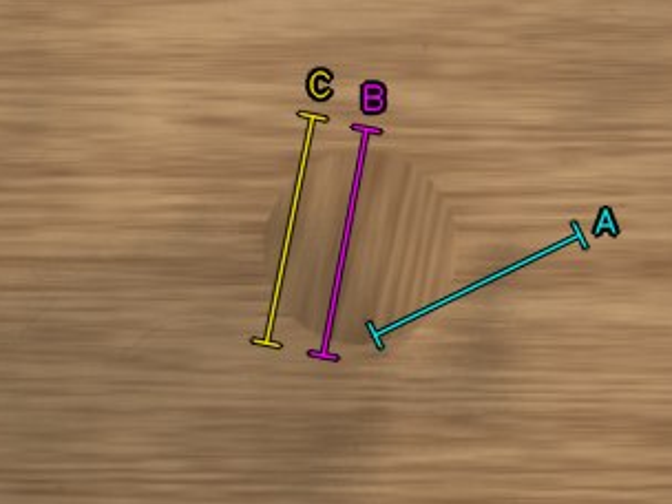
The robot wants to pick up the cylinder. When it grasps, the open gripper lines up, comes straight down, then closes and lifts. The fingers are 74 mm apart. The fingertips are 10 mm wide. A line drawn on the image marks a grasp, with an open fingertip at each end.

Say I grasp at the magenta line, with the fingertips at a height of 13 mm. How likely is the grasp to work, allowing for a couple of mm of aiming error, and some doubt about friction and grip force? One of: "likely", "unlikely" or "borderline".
likely
